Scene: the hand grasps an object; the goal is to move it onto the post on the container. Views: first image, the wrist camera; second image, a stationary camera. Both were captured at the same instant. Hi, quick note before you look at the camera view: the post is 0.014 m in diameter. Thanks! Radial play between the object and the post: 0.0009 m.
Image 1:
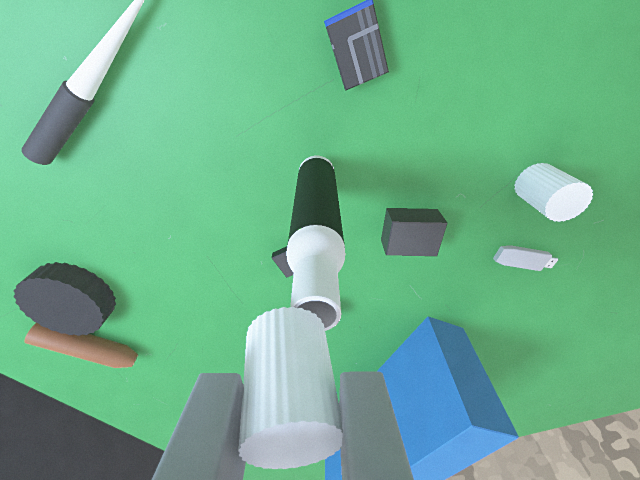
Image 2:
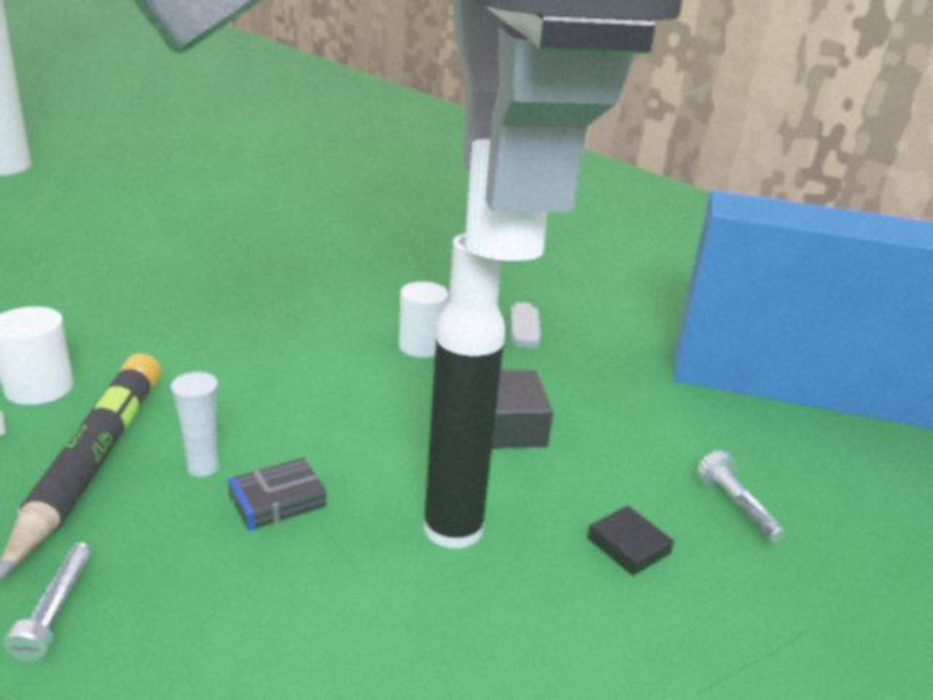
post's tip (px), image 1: [315, 315]
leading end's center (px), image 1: [286, 333]
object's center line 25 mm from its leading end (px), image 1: [292, 432]
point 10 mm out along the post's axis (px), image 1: [315, 347]
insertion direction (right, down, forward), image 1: [0.01, -0.56, 0.83]
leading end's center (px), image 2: [504, 248]
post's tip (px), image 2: [478, 242]
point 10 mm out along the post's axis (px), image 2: [481, 208]
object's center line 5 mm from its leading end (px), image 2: [505, 230]
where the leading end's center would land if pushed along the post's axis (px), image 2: [503, 254]
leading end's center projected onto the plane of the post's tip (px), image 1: [286, 329]
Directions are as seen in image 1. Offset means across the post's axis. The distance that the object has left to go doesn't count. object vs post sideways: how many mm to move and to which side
7.6 mm, right
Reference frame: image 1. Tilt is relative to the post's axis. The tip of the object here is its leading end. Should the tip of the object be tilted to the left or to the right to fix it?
The tip should be tilted to the right.
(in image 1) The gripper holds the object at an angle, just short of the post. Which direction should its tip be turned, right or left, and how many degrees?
Right, 8 degrees
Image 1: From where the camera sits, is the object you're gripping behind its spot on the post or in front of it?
Behind
